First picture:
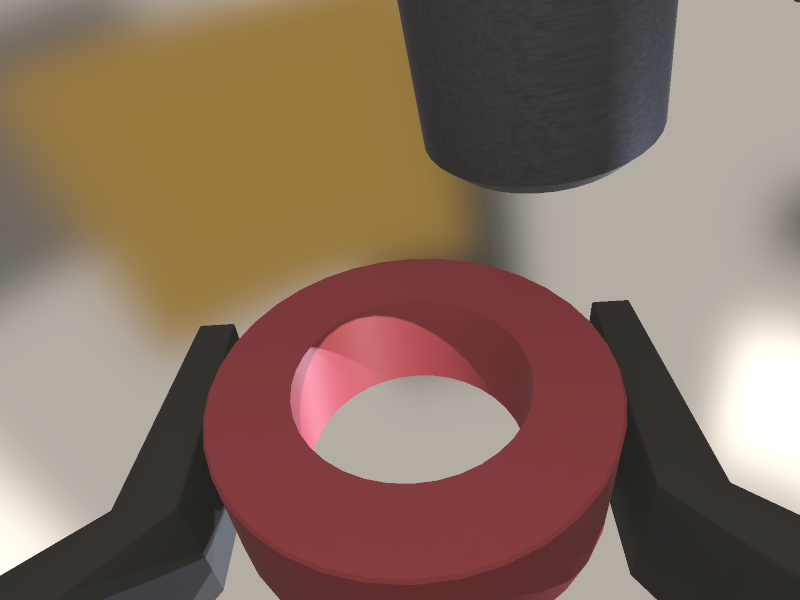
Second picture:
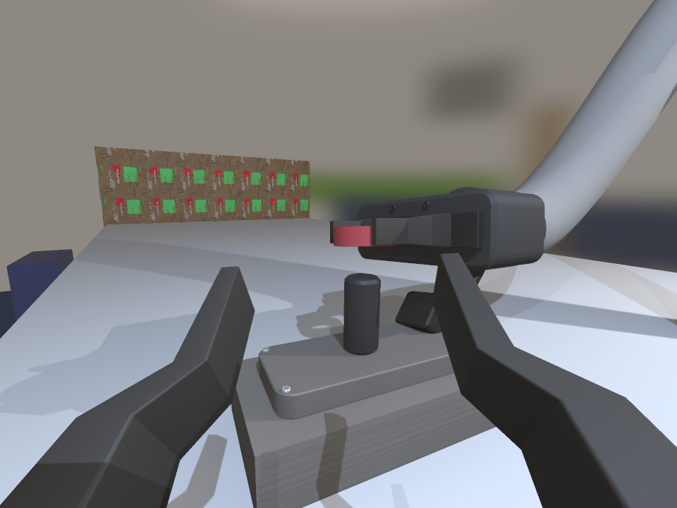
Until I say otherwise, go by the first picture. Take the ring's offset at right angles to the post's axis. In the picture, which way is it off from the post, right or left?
left

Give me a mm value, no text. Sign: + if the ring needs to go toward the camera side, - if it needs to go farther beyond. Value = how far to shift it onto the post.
-14

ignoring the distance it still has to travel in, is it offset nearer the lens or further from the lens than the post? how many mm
nearer the lens, 14 mm

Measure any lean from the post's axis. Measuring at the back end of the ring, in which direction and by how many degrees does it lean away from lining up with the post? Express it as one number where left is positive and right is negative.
+6°

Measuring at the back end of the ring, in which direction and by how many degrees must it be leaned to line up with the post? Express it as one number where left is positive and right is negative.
-6°

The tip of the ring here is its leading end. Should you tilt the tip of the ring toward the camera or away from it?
toward

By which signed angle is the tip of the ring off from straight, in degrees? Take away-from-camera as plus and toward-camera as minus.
+2°

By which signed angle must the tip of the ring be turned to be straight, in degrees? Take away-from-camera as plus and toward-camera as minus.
-2°
